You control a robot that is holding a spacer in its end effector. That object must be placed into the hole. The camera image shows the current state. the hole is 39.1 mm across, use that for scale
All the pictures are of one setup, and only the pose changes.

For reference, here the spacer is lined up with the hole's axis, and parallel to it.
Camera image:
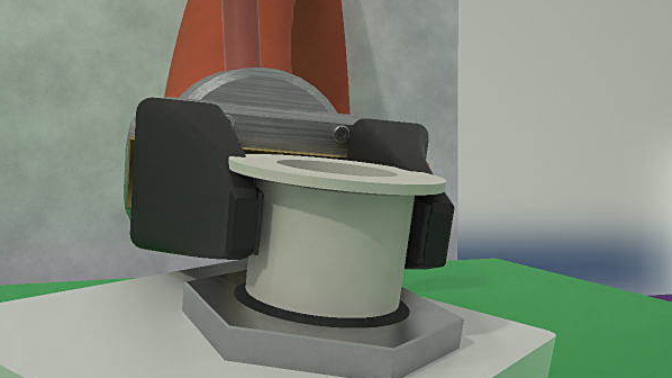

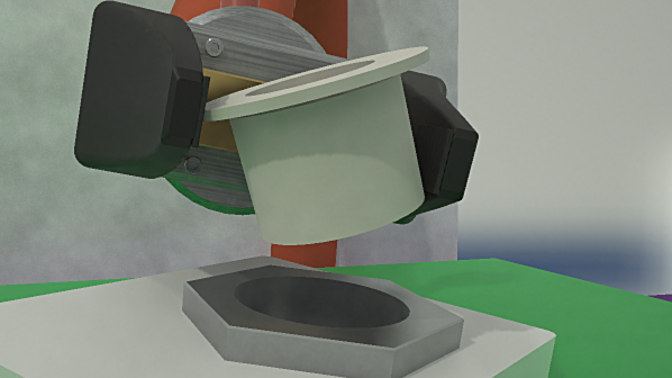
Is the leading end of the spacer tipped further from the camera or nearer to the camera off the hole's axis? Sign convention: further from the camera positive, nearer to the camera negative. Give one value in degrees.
+7
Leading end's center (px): [341, 214]
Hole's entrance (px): [321, 299]
